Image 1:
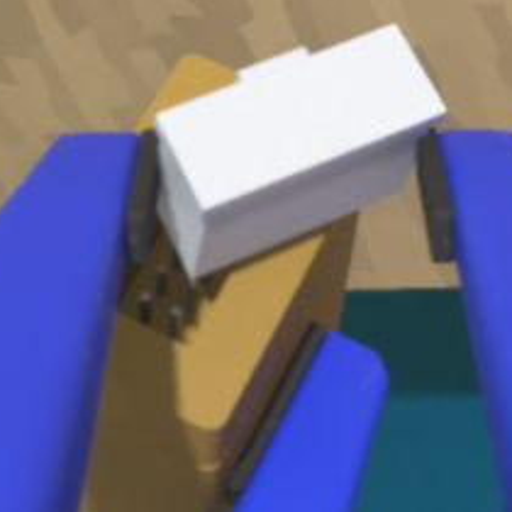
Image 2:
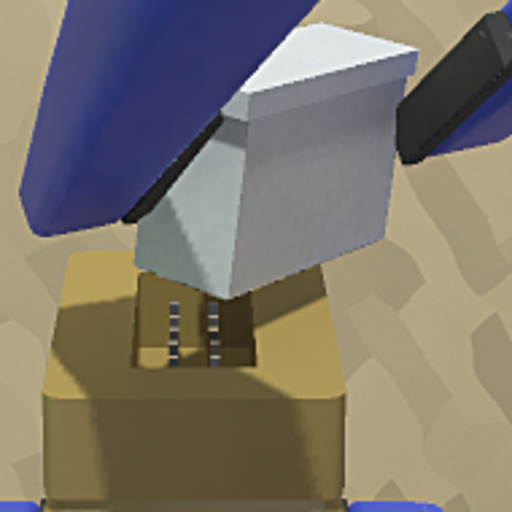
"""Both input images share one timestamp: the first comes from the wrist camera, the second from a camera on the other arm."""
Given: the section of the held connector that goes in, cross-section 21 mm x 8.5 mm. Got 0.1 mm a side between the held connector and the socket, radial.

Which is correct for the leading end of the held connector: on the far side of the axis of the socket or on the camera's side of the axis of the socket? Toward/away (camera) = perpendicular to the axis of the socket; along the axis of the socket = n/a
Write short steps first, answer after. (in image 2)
Image 2: leading end at [263, 254], socket at [194, 316]
Image 1: leading end at [277, 194], socket at [201, 227]
Let g be the gap along the axis, d the offset away from image 2's camera, and s the offset to the right in image 2
s ≈ 5.1 mm
In image 2 it looks 4.7 mm out along the axis: 0.95 g + 0.33 d - 0.01 s = 4.7
In image 1 it looks 3.2 mm out along the axis: 0.49 g + 0.79 d - 0.37 s = 3.2
Solving: g = 3.5 mm, d = 4.3 mm
So: far side
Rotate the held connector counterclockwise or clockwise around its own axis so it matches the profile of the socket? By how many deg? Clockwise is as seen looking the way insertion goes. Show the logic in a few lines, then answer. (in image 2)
Across its leading end, its midline runs from [218, 238] to [309, 270]
Matched to the socket, that would run from [207, 248] to [319, 260]
So it's rolled about 37° clockwise
So: 37° counterclockwise
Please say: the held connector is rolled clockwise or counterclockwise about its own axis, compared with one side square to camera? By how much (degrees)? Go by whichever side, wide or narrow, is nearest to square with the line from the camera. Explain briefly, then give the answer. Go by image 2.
Across its leading end, its midline runs from [218, 238] to [309, 270]
Square to the camera, that would run from [207, 247] to [319, 261]
So it's rolled about 33° clockwise
So: 33° clockwise
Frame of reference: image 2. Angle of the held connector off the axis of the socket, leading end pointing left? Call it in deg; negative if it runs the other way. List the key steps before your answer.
Leading end at [263, 254]
10 mm back along its center line: [278, 127]
If it were straight, that would be at [264, 125]
The difference has a component of 14.4 px right
At about 13.5 px/mm, that's 14.4 / 13.5 = 1.1 mm
Its rear end leans asin(1.1 / 10) = 6° that way, so its leading end points left
So: 6
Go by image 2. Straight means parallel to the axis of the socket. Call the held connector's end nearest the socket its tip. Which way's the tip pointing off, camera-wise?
Away from the camera.
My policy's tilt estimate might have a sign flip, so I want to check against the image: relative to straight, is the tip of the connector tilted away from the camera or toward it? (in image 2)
The tip is tilted away from the camera.
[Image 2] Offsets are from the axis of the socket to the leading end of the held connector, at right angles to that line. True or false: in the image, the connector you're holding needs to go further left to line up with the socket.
True
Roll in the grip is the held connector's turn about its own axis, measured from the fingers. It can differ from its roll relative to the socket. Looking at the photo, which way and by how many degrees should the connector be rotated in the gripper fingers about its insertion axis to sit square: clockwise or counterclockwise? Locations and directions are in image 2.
clockwise, 27°
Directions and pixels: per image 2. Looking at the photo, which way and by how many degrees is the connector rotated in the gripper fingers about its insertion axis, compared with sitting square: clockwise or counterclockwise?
counterclockwise, 27°
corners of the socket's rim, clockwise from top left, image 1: [212, 118], [296, 156], [189, 347], [99, 303]
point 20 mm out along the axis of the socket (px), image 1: [208, 105]
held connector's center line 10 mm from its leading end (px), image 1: [293, 143]
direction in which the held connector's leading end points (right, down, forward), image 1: [-0.14, 0.59, 0.80]
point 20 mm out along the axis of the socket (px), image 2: [194, 50]
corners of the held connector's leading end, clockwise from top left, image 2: [133, 268], [294, 211], [383, 241], [227, 303]
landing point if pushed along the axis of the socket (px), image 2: [262, 298]
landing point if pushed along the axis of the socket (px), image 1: [274, 214]
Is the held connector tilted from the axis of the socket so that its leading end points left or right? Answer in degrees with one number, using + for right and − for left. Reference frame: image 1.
-5
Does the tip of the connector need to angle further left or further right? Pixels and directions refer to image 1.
Further right
